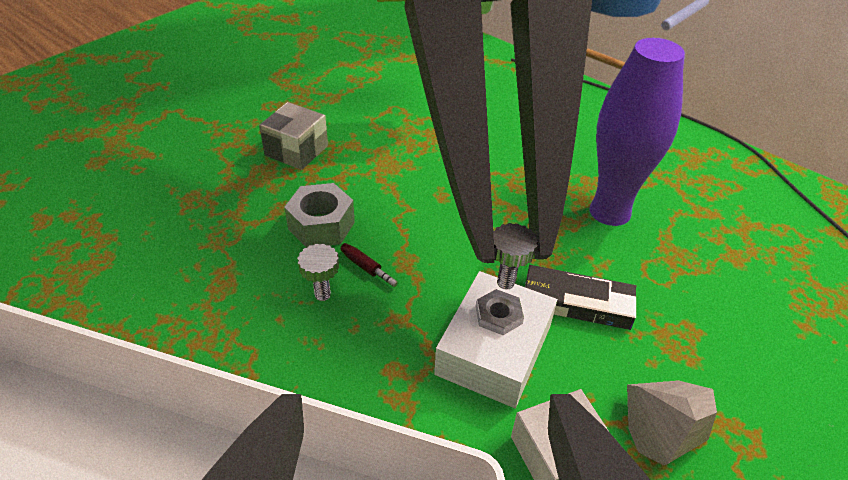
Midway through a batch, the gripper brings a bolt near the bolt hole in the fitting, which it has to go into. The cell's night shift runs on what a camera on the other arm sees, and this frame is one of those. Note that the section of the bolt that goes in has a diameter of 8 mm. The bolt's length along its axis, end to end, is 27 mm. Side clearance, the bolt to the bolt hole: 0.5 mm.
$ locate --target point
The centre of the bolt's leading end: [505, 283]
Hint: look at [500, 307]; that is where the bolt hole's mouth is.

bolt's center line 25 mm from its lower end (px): [513, 243]
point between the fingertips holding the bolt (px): [513, 260]
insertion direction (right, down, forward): [-0.03, 0.71, 0.70]

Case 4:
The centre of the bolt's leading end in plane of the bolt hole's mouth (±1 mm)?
no

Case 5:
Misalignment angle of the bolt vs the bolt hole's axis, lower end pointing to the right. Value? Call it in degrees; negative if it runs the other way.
-1

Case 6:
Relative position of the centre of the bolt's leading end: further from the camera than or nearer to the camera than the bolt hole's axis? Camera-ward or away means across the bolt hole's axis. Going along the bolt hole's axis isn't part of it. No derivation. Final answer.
further

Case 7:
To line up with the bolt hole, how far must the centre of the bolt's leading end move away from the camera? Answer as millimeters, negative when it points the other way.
-3
